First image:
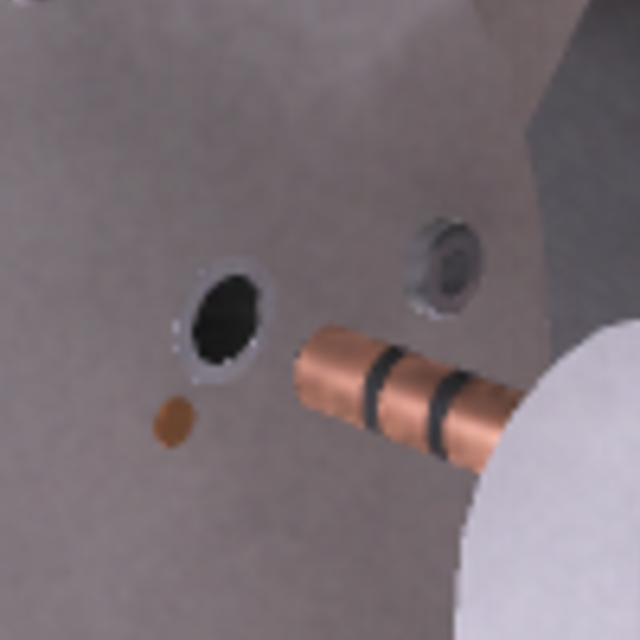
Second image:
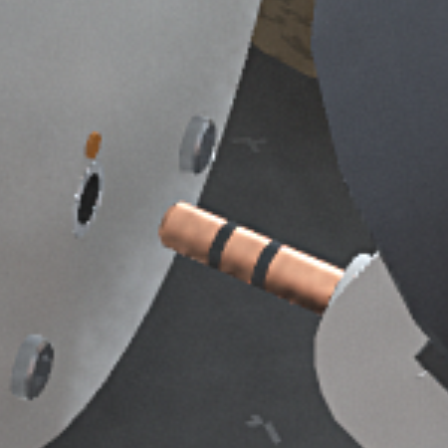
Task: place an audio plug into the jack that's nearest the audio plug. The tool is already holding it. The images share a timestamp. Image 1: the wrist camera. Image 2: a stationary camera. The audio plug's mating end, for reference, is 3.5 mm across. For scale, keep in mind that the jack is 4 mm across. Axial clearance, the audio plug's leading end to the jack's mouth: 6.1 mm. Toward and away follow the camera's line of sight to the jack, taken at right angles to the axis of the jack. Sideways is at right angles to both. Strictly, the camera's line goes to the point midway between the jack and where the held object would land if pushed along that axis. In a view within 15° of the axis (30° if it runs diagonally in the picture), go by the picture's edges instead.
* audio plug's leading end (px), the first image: [313, 362]
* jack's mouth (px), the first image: [226, 319]
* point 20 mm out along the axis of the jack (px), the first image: [539, 476]
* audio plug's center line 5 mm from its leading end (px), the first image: [401, 394]
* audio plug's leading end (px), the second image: [167, 221]
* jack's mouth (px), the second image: [88, 199]
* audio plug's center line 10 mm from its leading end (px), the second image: [292, 275]
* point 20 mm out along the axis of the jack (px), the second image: [354, 271]
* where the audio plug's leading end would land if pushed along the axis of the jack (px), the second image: [88, 199]
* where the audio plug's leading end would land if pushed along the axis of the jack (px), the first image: [227, 318]
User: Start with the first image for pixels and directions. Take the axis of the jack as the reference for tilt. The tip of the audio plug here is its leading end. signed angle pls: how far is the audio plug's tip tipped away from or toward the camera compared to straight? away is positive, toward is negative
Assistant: -7°
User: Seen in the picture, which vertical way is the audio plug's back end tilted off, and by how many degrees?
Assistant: Up, 5°
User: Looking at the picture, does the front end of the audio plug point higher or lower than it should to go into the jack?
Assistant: lower
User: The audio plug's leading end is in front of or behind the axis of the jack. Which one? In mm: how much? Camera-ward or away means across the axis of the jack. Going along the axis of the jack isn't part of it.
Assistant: 0 mm
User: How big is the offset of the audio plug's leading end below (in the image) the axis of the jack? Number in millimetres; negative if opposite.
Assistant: 0
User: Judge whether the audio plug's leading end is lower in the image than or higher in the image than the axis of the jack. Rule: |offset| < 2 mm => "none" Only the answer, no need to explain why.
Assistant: none
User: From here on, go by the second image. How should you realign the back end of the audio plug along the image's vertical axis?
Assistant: Tilt it up
